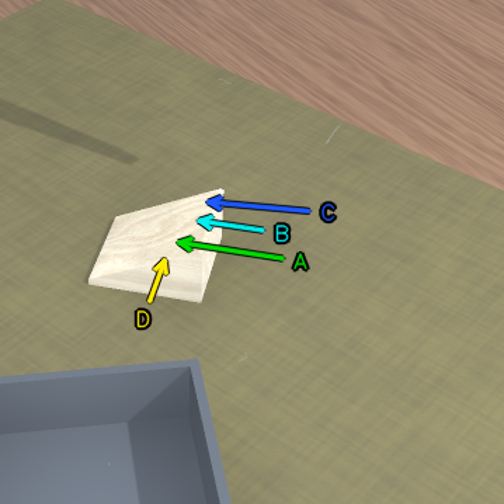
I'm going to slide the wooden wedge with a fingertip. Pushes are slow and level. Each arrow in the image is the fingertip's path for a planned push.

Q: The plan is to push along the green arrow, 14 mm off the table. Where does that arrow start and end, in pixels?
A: From [282, 258] to [179, 242]

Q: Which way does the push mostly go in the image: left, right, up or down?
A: left

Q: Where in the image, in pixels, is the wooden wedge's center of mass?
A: [171, 246]

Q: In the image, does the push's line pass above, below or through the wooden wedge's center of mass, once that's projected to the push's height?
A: Through it

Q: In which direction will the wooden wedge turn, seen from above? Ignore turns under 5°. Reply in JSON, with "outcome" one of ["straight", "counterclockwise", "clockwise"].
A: {"outcome": "straight"}
